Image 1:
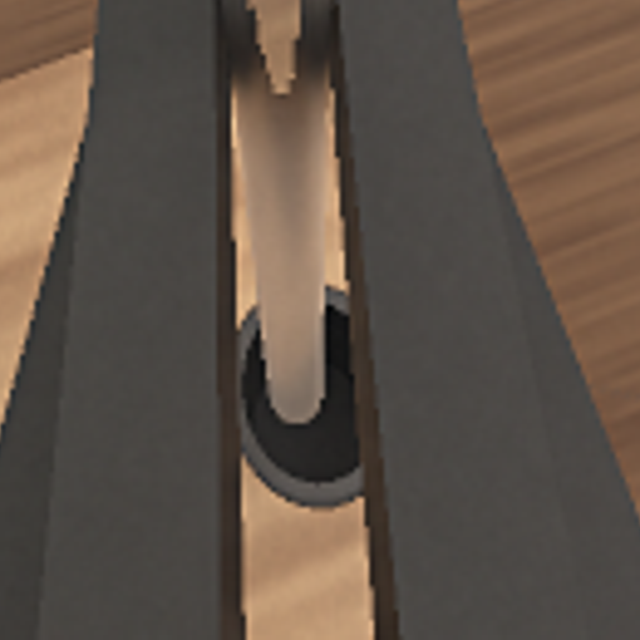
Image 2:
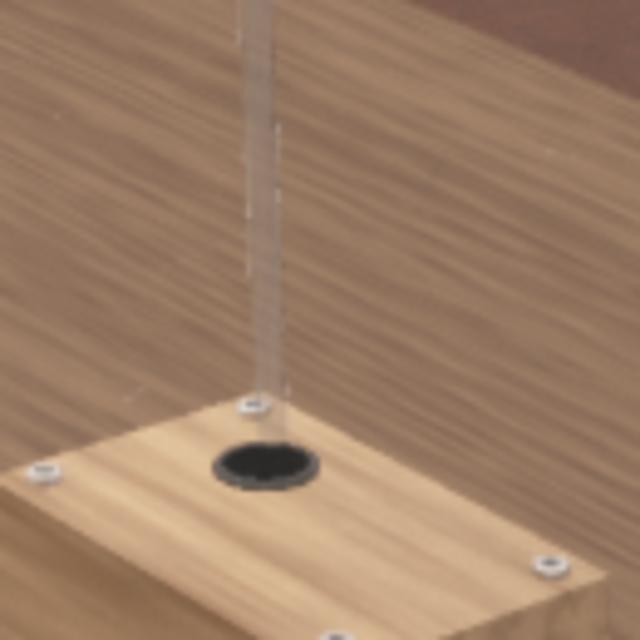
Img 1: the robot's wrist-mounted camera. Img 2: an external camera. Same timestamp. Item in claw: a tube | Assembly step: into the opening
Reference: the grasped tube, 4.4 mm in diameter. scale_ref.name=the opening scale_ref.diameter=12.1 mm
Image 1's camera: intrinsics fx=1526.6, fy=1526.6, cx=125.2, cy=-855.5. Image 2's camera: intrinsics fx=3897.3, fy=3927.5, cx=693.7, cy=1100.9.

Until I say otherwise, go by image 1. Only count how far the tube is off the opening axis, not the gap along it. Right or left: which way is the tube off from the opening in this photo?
It's off to the left.
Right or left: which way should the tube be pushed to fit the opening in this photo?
It should be pushed to the right.
